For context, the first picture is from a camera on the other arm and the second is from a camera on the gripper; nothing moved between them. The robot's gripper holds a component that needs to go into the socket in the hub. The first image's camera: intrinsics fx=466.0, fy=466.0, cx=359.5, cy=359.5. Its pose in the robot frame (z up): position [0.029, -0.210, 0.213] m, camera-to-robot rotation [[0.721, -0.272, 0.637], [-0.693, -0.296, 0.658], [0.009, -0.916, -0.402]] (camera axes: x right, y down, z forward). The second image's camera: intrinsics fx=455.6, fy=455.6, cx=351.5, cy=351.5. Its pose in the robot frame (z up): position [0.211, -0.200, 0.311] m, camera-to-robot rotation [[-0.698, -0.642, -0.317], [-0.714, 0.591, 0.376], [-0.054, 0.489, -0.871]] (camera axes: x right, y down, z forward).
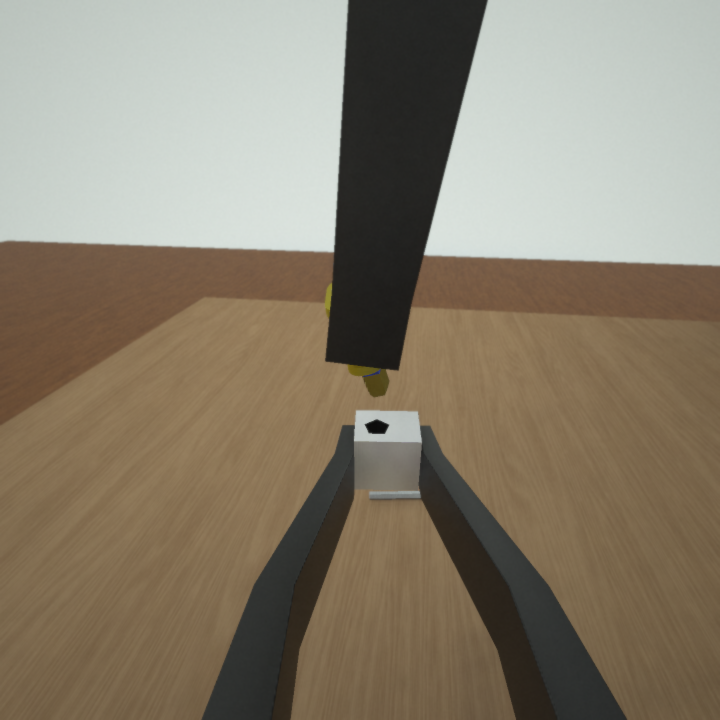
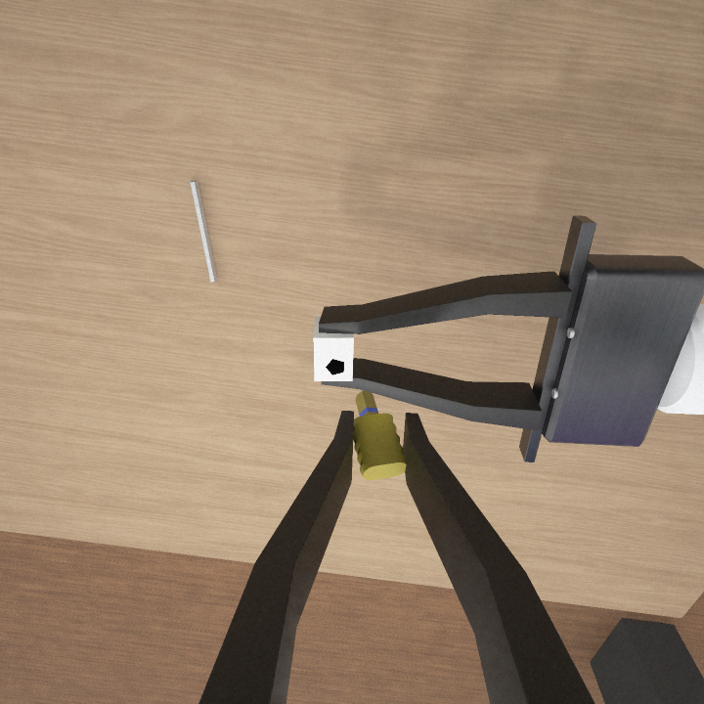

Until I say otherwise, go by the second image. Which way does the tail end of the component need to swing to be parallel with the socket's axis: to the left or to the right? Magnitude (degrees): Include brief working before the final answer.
Tip at [363, 394]
30 mm back along its center line: [379, 451]
If it were straight, that would be at [368, 438]
The difference has a component of 10.3 px to the right
At about 2.49 px/mm, that's 10.3 / 2.49 = 4.1 mm
Its tail end leans asin(4.1 / 30) = 8° that way, so its tip points to the left
Answer: Left, 8 degrees

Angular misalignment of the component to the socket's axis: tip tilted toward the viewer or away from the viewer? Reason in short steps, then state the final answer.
If it were straight, the component would be seen about 36° from end-on
It's seen about 53° from end-on
Its tail end leans 53 - 36 = 17° away from the viewer, so its tip points toward the viewer
Answer: Toward
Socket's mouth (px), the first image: [376, 427]
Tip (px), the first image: [379, 391]
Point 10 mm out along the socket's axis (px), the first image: [377, 405]
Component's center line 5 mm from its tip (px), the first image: [375, 380]
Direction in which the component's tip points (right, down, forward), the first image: [0.28, 0.75, 0.60]
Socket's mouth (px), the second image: [335, 367]
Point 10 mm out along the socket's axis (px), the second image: [336, 378]
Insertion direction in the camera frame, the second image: [-0.05, -0.50, 0.87]
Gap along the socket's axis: 24.3 mm
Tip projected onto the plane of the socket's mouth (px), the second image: [360, 366]
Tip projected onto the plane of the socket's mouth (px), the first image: [378, 448]

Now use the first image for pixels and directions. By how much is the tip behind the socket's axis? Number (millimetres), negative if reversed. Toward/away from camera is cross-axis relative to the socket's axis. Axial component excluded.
-12.2
